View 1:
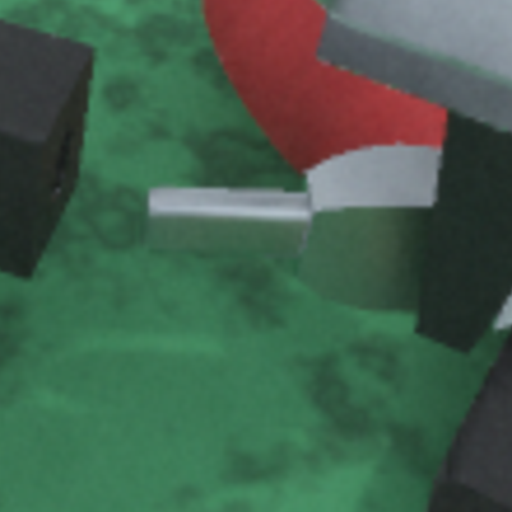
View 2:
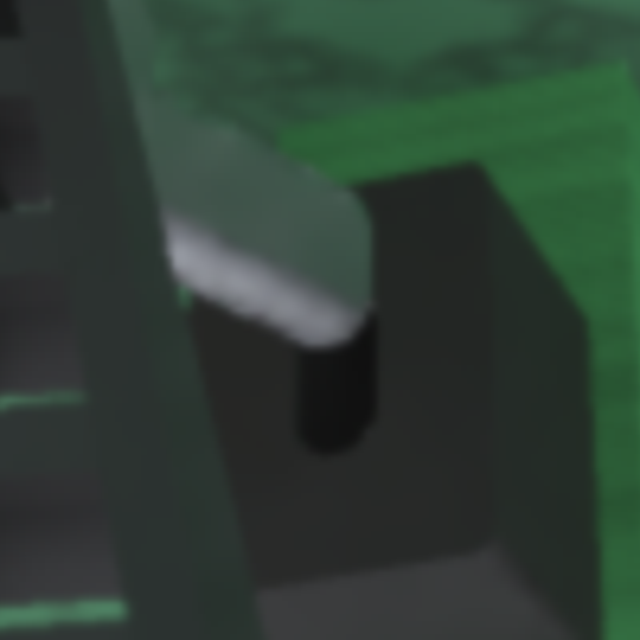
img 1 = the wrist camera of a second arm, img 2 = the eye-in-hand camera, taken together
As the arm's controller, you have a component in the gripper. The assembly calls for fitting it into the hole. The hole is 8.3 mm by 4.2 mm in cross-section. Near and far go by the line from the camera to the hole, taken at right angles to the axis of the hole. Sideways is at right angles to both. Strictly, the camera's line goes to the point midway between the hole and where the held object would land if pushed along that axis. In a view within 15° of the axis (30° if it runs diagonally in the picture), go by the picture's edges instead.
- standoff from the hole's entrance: 10 mm
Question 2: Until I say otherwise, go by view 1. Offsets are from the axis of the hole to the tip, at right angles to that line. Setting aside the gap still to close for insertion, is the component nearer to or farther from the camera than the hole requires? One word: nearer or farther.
nearer
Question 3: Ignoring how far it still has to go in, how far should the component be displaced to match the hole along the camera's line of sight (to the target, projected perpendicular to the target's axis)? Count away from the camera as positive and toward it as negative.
+3 mm
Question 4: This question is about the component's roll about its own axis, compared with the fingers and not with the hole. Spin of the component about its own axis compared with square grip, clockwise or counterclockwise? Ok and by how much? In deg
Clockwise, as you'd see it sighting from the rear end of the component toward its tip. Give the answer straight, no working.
2 deg counterclockwise
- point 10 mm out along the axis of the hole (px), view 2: x=262, y=287
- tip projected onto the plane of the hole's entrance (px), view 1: x=48, y=189
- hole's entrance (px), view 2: x=335, y=371
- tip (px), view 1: x=144, y=219
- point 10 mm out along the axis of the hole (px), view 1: x=153, y=192
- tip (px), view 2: x=344, y=273
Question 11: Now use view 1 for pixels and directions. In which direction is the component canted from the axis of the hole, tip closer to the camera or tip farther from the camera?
closer
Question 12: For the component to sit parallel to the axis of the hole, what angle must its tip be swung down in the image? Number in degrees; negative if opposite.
-15
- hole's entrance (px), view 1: x=62, y=164
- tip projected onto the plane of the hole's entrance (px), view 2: x=415, y=362
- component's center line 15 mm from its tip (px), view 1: x=291, y=225
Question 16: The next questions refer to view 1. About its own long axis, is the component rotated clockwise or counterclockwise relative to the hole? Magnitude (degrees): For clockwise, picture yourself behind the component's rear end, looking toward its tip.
1 deg clockwise
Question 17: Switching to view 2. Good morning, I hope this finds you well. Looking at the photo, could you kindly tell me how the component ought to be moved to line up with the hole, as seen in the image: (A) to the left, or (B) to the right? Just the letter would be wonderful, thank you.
A
